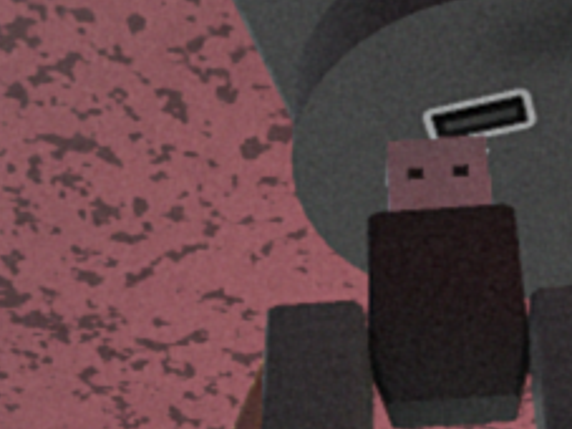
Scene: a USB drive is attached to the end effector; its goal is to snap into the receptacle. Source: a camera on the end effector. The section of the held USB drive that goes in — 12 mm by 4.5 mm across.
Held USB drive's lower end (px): (436, 149)
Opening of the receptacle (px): (479, 118)
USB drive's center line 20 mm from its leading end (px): (445, 281)
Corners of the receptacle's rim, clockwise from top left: (429, 114), (522, 93), (529, 121), (438, 141)
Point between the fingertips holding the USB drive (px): (448, 326)
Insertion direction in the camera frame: [-0.05, -0.80, 0.59]
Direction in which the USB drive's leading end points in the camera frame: [-0.06, -0.83, 0.55]
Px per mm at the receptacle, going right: 7.6
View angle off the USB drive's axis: 46 degrees
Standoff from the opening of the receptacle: 10.6 mm
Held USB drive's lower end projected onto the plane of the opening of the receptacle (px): (433, 92)
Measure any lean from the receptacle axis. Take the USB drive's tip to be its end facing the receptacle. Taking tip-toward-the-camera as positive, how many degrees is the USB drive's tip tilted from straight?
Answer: 3 degrees
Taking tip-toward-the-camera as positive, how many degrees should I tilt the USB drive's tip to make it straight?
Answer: -3 degrees
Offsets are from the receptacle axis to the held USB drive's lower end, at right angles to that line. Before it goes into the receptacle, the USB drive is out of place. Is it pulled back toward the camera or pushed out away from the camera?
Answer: Pulled back
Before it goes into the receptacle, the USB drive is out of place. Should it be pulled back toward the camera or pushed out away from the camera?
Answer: Pushed out
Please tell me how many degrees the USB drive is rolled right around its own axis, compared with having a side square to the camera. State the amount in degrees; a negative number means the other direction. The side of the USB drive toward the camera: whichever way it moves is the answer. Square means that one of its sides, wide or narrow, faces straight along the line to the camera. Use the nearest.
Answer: 0
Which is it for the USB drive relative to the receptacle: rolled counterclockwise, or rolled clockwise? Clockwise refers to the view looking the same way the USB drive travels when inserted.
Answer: Clockwise
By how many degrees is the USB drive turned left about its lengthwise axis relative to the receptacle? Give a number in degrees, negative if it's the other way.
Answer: -12
